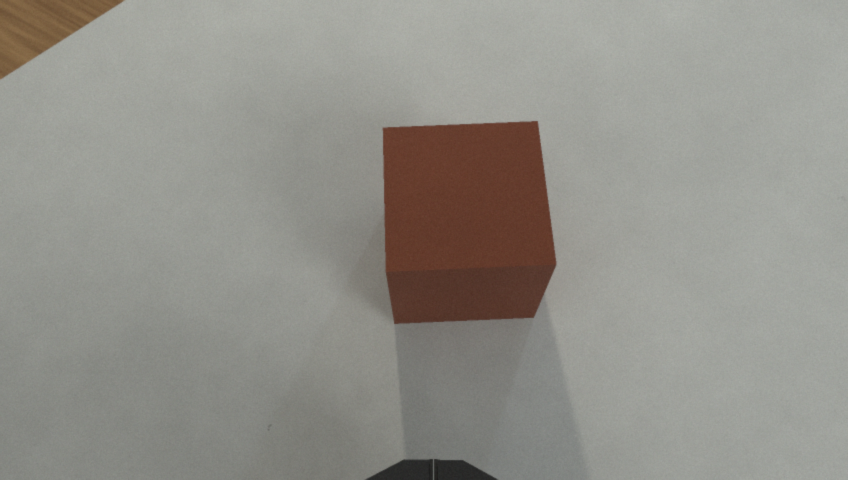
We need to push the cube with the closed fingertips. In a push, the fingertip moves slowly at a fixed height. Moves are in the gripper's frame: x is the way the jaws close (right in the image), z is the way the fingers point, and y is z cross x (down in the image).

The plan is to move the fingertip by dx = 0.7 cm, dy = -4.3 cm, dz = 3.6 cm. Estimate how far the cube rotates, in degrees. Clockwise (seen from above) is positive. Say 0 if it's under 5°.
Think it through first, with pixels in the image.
The push goes from [433, 473] to [460, 252].
In the image, it goes mostly up.
The center of mass is at [462, 227].
The push's line passes through the center of mass.
Pushing up, through the center of mass, slides it with almost no turn.
Answer: 0

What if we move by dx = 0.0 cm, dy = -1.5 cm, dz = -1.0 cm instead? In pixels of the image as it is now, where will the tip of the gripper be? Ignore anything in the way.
[434, 438]
